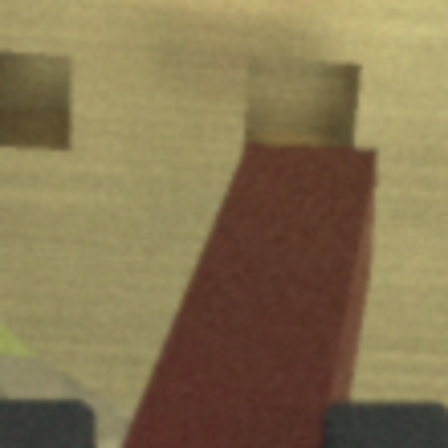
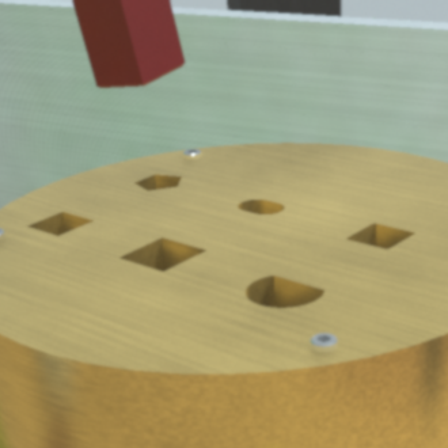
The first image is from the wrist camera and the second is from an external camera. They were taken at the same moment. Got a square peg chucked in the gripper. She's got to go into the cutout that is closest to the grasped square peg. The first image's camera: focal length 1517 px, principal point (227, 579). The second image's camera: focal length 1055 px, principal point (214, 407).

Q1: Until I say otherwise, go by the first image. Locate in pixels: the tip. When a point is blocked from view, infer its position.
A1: (310, 207)

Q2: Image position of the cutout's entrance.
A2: (300, 118)

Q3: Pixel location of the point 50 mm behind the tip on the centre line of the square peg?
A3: (252, 416)

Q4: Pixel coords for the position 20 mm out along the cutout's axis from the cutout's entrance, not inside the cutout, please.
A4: (306, 153)

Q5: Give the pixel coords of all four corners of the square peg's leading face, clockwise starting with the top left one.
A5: (253, 146), (372, 152), (366, 265), (252, 259)

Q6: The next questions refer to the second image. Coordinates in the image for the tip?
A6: (141, 77)

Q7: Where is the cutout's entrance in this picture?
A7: (162, 254)

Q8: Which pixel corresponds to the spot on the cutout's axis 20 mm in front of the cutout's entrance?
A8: (154, 173)

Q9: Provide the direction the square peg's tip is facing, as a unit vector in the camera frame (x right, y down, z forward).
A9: [0.23, 0.84, 0.49]

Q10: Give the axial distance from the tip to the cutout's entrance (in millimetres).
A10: 42.0 mm

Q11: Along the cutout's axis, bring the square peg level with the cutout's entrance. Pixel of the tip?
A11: (159, 254)

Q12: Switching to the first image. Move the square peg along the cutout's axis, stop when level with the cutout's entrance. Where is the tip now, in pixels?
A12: (297, 123)

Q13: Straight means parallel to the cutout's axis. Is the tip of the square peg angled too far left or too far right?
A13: Too far right

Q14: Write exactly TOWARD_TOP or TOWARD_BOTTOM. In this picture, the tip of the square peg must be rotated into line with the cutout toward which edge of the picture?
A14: TOWARD_BOTTOM

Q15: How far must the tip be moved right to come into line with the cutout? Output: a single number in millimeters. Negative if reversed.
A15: +0.5

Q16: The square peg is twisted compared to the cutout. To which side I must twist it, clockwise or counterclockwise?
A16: Clockwise

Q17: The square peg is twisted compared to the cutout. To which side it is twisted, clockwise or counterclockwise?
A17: Counterclockwise
